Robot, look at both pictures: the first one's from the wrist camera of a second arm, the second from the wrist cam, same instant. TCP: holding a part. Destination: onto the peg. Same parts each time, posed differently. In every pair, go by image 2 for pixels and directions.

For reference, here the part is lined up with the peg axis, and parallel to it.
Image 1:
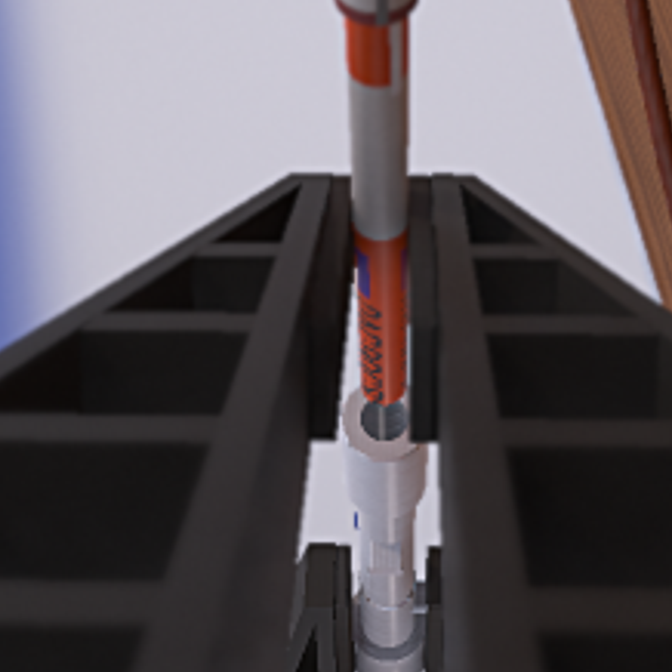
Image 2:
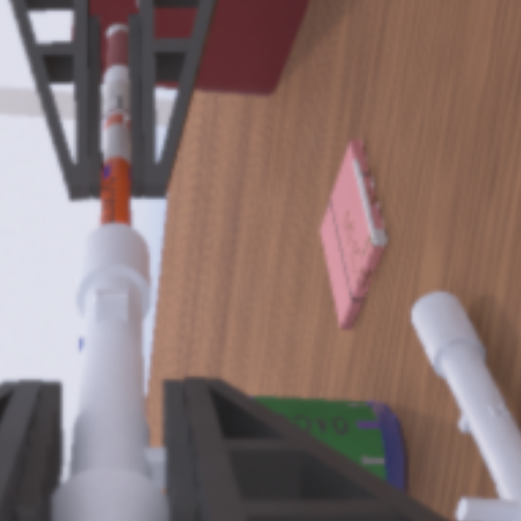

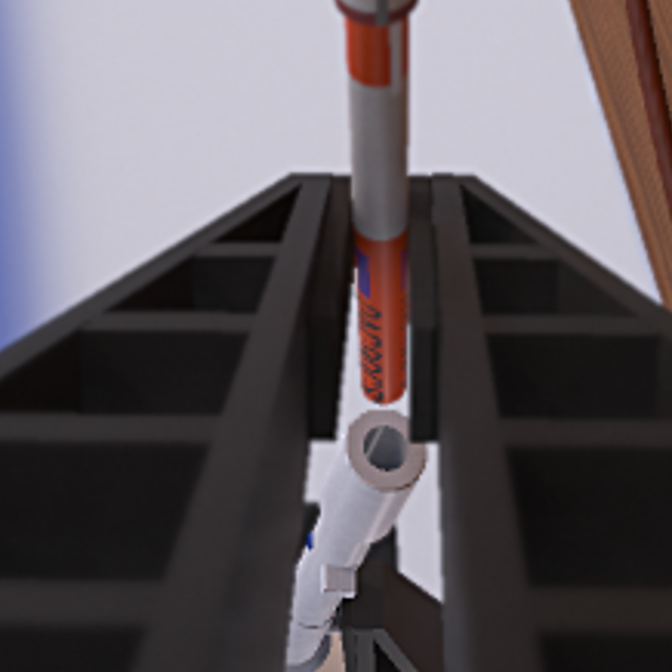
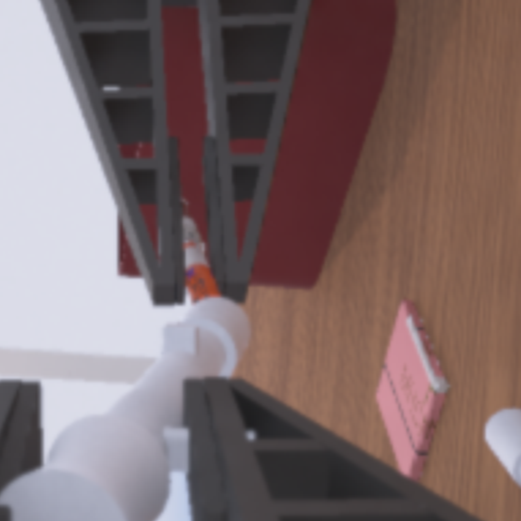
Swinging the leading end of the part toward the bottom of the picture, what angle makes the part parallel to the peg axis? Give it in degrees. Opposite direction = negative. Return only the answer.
0

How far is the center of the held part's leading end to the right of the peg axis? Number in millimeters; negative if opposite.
0

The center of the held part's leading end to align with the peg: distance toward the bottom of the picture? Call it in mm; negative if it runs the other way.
0

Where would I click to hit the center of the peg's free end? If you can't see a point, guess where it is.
[208, 308]

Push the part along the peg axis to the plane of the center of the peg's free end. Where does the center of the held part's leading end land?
[209, 309]

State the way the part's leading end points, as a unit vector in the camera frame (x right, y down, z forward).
[0.25, -0.12, 0.96]

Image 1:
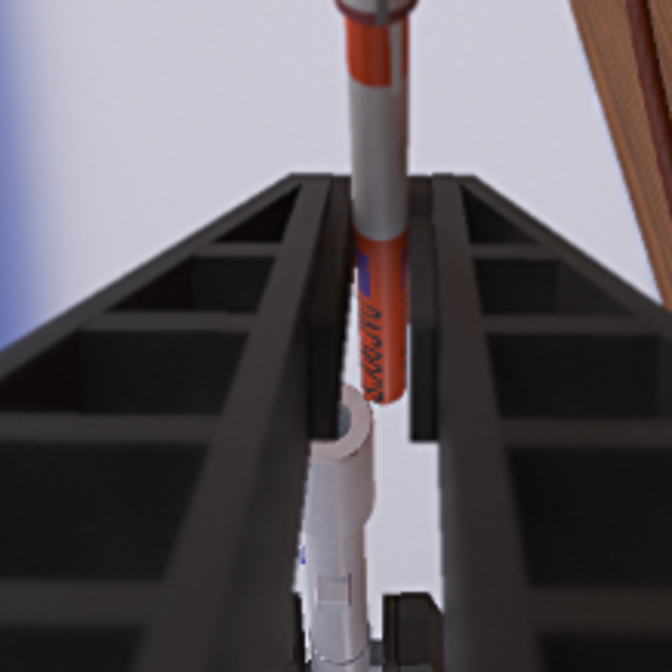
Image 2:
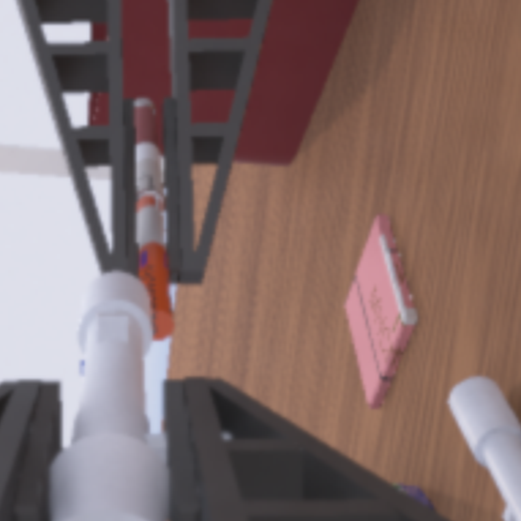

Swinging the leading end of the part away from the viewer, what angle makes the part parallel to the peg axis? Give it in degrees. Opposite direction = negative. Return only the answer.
-7

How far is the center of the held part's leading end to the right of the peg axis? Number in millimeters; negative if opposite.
-6

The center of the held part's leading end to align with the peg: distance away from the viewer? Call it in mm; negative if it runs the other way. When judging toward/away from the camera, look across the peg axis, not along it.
4

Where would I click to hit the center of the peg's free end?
[157, 325]

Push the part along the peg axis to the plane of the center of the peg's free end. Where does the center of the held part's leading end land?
[116, 302]

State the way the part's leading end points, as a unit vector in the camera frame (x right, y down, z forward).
[0.02, -0.20, 0.98]

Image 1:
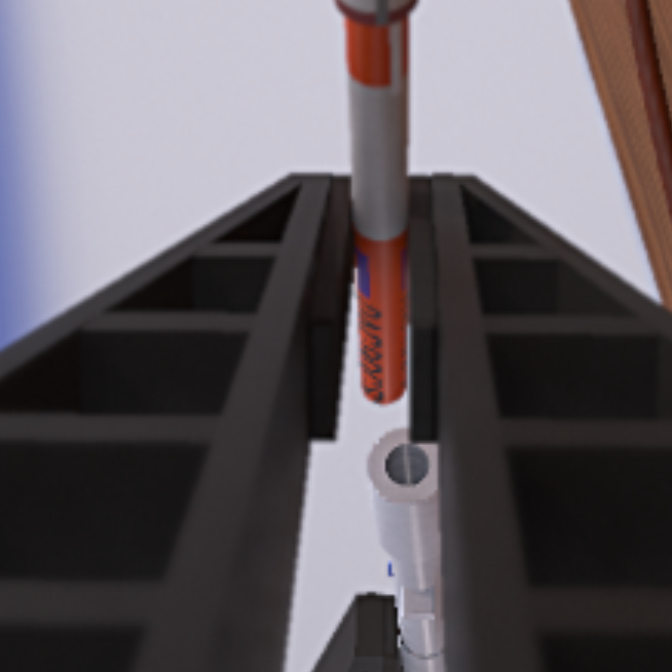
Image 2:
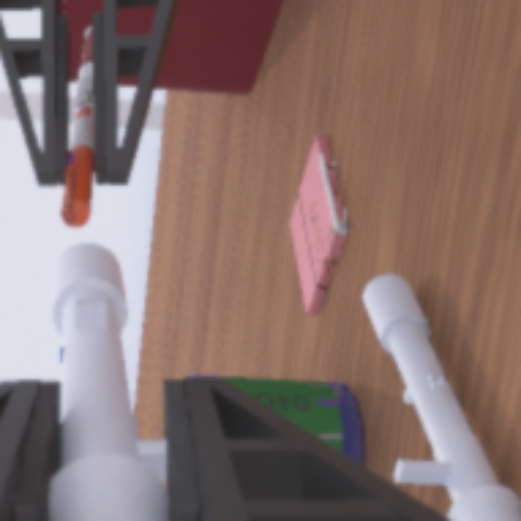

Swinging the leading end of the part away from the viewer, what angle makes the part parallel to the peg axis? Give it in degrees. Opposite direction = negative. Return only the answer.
-4

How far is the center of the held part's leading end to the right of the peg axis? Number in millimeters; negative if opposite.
3

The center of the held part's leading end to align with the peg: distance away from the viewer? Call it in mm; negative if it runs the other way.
-1

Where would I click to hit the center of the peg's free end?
[75, 214]

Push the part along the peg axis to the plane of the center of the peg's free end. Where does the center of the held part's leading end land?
[91, 220]

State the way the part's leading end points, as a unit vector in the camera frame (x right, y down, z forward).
[-0.04, -0.30, 0.95]
